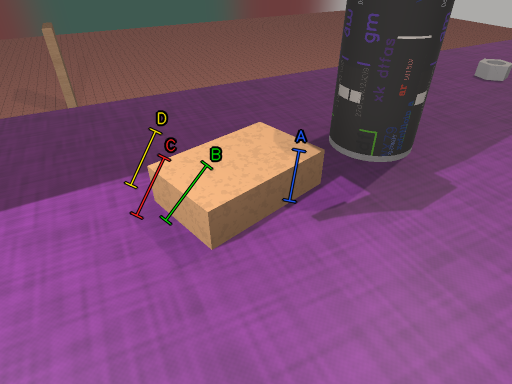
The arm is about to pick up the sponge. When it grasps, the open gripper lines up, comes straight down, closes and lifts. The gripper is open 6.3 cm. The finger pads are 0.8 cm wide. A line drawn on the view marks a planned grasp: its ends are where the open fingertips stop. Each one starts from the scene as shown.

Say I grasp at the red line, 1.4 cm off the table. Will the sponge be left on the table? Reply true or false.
true

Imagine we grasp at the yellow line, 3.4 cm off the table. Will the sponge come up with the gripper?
No
